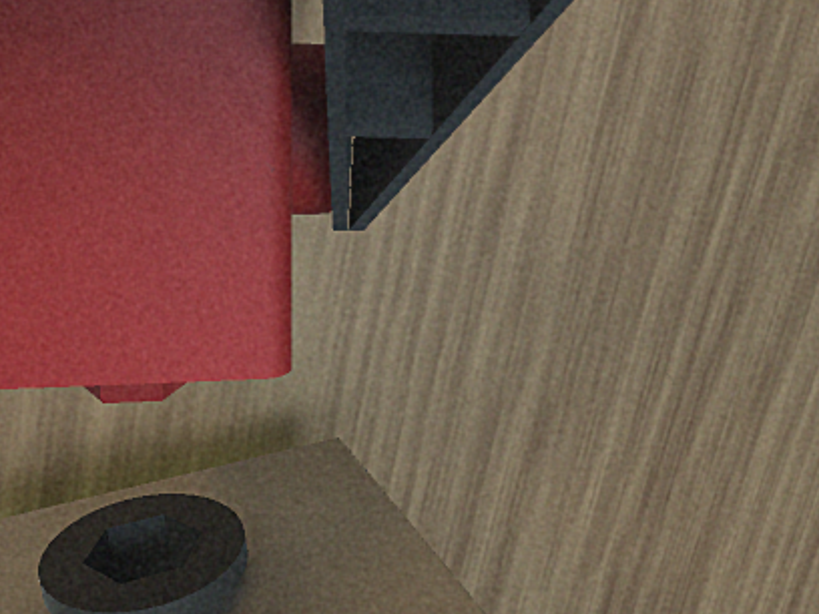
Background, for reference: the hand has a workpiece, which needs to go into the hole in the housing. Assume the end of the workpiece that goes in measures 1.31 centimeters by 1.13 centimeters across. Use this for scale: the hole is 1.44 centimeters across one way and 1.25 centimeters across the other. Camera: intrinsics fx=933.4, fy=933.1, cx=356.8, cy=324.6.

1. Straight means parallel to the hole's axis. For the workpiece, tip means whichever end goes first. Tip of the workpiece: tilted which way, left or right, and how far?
4.9° to the left
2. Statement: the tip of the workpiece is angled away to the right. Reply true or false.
false
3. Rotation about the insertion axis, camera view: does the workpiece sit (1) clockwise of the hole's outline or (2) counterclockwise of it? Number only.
1
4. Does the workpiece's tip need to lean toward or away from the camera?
It needs to lean toward the camera.
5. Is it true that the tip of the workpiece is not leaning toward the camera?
Yes
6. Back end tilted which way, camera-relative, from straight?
Toward the camera.
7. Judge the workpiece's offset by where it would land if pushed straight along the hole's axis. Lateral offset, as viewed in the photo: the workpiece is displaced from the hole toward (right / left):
Right
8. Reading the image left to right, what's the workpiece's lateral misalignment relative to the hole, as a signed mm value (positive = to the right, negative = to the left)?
+2.4 mm
